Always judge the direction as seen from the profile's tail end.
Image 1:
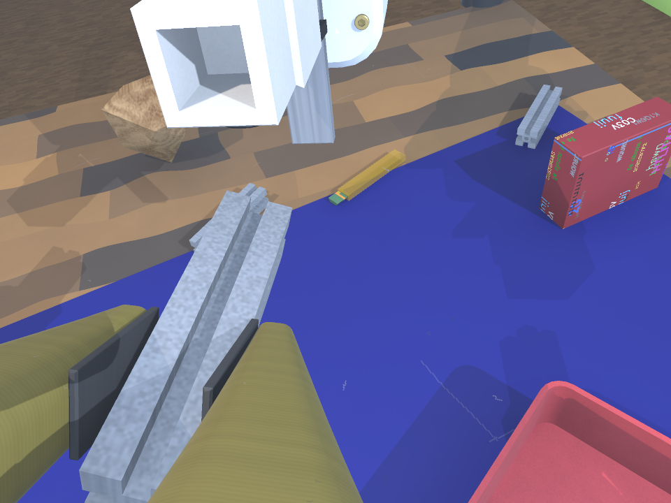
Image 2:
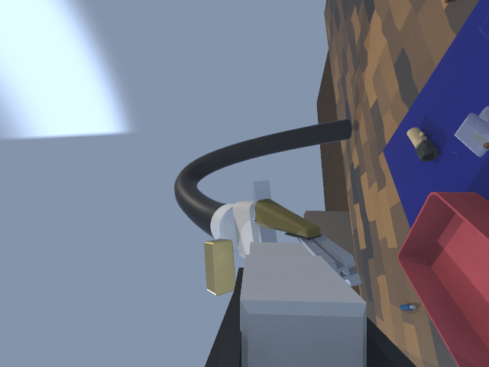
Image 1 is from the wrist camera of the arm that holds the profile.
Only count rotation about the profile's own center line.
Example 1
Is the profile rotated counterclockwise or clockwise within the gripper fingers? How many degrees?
clockwise, 10 degrees
